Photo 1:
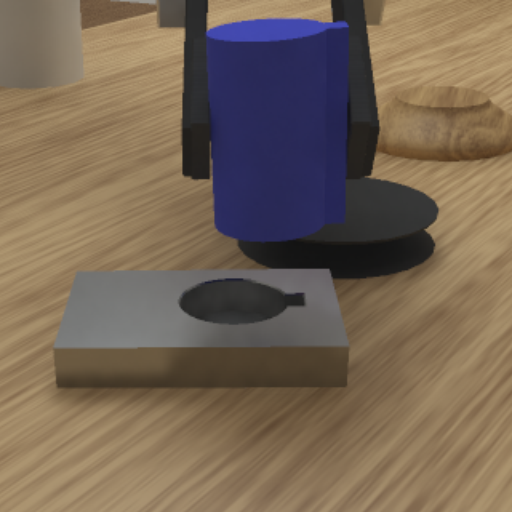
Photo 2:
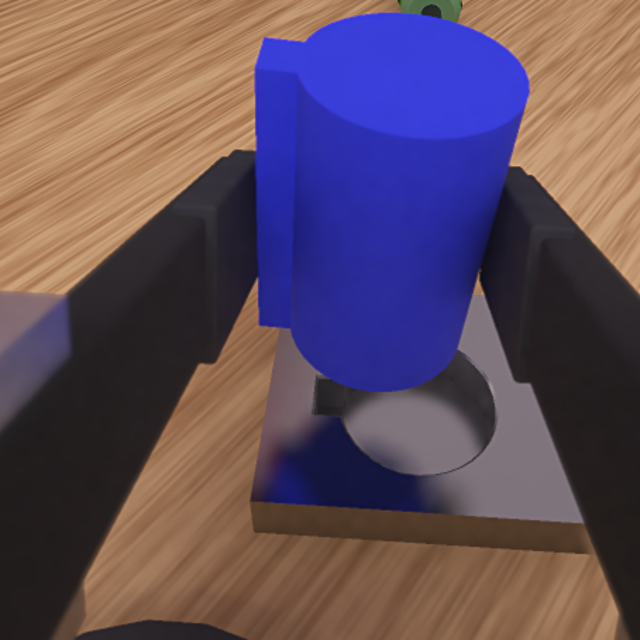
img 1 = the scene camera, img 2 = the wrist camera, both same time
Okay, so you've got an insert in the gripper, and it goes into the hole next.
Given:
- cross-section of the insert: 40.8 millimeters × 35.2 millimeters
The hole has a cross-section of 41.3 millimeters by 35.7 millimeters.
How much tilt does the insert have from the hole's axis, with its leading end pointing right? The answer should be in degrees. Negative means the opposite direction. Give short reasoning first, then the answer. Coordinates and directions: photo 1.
Leading end at (269, 221)
50 mm back along its center line: (266, 60)
If it were straight, that would be at (273, 59)
The difference has a component of 6.7 px left
At about 3.42 px/mm, that's 6.7 / 3.42 = 2.0 mm
Its top leans asin(2.0 / 50) = 2° that way, so its leading end points right
Answer: 2
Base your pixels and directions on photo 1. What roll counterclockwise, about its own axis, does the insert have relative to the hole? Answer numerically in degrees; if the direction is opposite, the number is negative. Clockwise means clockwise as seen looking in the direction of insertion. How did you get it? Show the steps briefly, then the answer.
Across its leading end, its midline runs from (205, 224) to (334, 218)
Matched to the hole, that would run from (205, 224) to (334, 218)
So it's rolled about 0°
Answer: 0
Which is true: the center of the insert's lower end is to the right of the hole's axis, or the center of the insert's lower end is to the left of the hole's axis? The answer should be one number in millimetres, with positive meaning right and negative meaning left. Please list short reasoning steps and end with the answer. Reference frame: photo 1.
Leading end at (269, 221), hole at (233, 300)
Gap along the axis ≈ 27.6 mm
Pushed straight in, it lands at (267, 300)
Its miss has a component of 34.4 px right
Scale that way ≈ 3.02 px/mm
Offset = 34.4 / 3.02 = 11.4 mm
Answer: 11.4
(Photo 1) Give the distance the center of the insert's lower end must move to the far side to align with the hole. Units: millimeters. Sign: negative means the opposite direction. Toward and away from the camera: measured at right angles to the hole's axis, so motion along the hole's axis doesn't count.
0.0
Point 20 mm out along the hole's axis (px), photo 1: (233, 243)
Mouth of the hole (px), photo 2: (418, 401)
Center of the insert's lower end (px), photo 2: (375, 318)
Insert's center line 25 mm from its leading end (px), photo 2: (389, 230)
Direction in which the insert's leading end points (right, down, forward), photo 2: [-0.10, 0.73, 0.68]
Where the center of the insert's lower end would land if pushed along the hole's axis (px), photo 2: (368, 396)
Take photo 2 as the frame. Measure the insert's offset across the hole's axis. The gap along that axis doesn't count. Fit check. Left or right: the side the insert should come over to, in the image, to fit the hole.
Right
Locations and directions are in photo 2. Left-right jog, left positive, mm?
-11.4 mm
